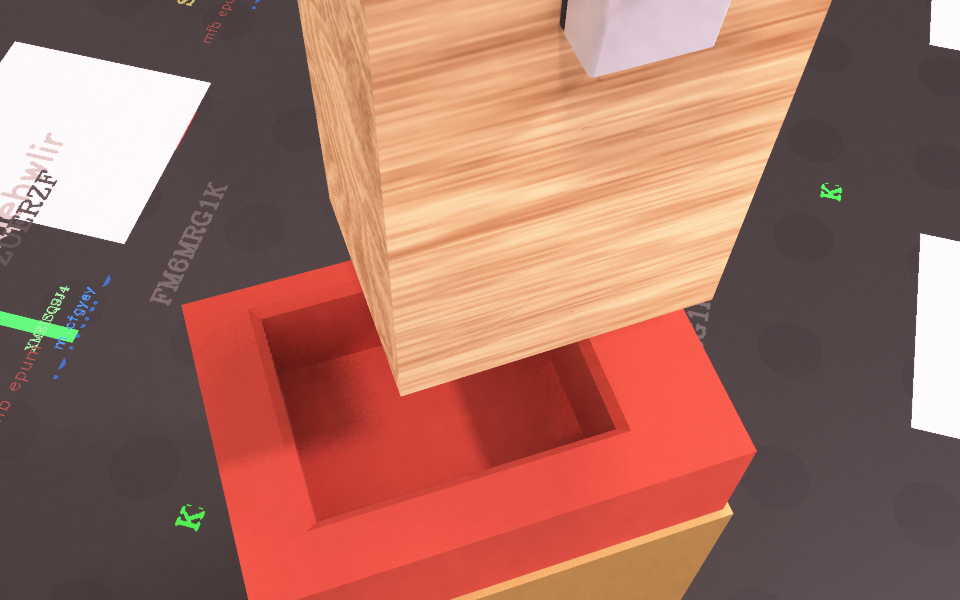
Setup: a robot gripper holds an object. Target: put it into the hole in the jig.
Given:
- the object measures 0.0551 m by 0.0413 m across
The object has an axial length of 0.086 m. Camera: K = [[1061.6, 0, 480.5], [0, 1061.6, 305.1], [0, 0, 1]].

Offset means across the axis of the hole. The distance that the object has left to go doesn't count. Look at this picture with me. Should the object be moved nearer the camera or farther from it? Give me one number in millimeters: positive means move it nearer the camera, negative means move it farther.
+5.8 mm

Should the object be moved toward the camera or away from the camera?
toward the camera

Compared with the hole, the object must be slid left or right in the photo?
Left
